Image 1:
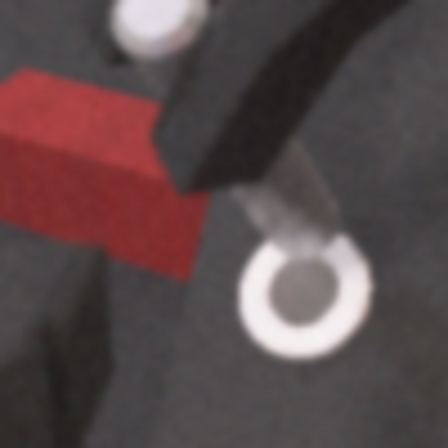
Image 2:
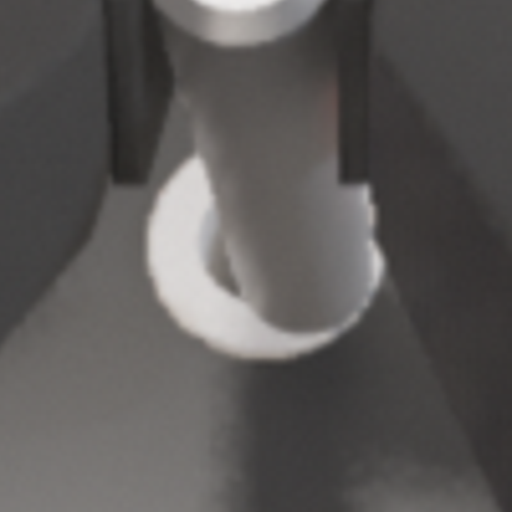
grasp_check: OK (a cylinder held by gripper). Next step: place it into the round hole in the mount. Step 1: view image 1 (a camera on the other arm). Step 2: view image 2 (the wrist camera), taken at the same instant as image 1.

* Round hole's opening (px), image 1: x=303, y=290
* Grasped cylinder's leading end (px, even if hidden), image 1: x=306, y=227
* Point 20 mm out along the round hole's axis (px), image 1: x=257, y=248
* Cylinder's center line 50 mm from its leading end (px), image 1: x=202, y=76
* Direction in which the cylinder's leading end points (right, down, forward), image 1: [0.19, 0.32, 0.93]
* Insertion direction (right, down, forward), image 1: [0.25, 0.28, 0.93]
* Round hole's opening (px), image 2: x=265, y=239
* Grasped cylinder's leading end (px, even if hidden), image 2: x=306, y=273
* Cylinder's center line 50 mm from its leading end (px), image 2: x=262, y=56
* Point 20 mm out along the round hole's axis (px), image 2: x=247, y=147
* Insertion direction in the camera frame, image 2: [0.00, 0.43, 0.90]
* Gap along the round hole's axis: 8.6 mm
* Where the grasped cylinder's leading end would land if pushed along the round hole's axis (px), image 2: x=312, y=308
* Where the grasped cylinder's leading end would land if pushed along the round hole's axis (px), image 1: x=324, y=246
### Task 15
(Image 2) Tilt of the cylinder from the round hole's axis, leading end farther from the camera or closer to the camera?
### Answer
Farther
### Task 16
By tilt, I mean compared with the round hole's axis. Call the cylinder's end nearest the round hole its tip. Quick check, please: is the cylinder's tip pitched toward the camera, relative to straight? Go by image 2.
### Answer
No
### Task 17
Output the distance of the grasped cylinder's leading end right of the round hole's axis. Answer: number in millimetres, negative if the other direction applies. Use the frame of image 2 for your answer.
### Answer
2.7
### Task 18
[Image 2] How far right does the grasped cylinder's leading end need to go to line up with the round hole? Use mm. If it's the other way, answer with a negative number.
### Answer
-2.7
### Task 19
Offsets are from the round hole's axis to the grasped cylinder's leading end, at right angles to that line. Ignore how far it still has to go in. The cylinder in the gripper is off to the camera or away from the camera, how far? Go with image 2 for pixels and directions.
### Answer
To the camera, 6.7 mm.
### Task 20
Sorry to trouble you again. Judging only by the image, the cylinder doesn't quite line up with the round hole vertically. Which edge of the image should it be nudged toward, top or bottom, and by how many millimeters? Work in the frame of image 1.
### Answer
Bottom, 6.5 mm
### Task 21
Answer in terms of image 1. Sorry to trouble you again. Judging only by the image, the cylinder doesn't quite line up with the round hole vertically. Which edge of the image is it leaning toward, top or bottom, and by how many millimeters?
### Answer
Top, 6.5 mm
